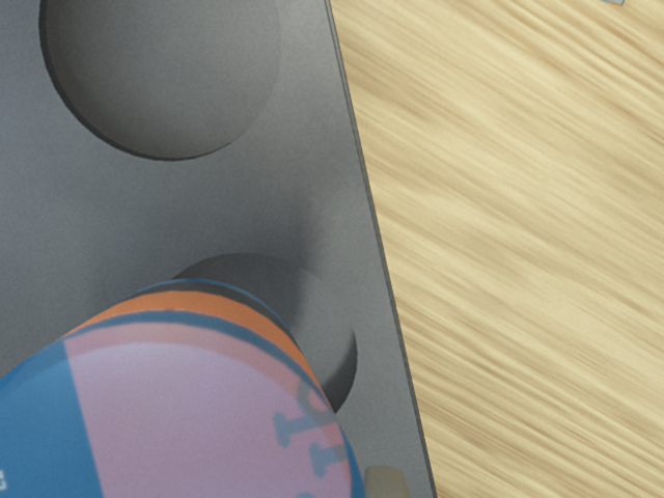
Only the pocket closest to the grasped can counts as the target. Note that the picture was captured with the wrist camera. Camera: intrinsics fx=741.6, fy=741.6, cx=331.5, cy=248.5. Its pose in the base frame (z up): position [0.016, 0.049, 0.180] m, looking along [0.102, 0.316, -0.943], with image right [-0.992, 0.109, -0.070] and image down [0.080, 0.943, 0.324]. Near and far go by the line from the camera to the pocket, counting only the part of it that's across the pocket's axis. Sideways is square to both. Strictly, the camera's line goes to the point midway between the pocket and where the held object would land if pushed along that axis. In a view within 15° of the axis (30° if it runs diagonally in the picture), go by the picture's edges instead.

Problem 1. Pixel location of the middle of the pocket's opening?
(249, 354)
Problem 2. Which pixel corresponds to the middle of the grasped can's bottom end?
(192, 392)
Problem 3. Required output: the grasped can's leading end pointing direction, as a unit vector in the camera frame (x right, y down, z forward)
[-0.13, -0.03, 0.99]
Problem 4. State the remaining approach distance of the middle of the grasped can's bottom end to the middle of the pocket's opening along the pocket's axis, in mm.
18.8 mm
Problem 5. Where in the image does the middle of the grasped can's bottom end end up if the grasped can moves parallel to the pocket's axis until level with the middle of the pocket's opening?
(211, 354)
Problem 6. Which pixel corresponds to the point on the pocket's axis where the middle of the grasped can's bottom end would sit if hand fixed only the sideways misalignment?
(235, 392)
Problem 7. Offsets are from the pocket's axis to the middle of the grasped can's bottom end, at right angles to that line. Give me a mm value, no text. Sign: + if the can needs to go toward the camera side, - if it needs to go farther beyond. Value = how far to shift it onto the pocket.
4.2
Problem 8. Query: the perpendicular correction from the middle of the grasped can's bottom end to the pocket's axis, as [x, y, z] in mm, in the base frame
[-9.7, 0.7, 0.0]
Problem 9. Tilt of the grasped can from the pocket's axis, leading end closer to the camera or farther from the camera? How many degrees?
21 degrees farther
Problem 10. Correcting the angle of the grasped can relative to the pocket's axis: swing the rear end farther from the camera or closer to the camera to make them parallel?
farther
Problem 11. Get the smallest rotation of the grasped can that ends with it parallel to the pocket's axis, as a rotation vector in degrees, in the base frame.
[-16, 13, 0]
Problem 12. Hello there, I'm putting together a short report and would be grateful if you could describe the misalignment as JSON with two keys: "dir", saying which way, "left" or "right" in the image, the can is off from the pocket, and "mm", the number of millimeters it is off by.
{"dir": "left", "mm": 8.8}
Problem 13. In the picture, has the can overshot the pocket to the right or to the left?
It has overshot to the left.
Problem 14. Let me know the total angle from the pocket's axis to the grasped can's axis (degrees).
21
